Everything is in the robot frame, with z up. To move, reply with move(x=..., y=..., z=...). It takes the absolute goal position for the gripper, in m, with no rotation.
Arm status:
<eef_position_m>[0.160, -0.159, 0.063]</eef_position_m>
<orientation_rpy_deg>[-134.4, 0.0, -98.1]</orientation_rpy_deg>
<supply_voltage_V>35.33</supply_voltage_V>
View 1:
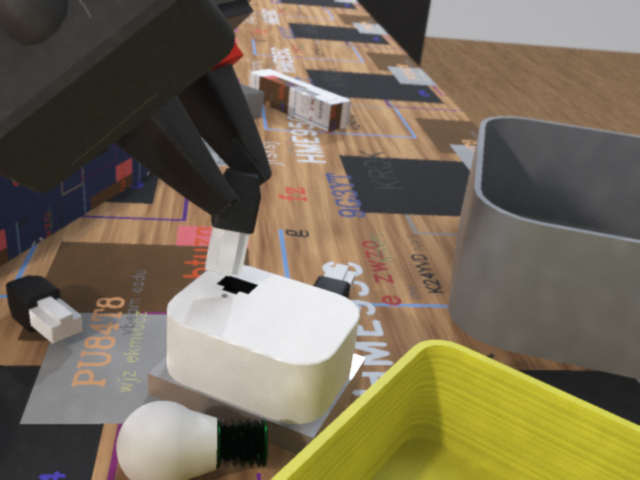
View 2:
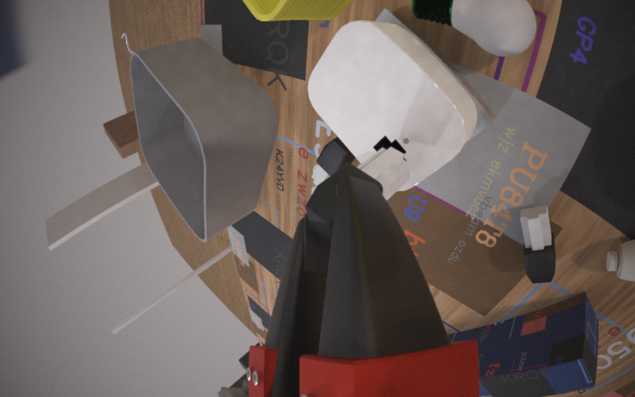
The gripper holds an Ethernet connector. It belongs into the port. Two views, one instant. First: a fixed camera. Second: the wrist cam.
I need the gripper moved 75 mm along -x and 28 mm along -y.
move(x=0.085, y=-0.187, z=0.063)
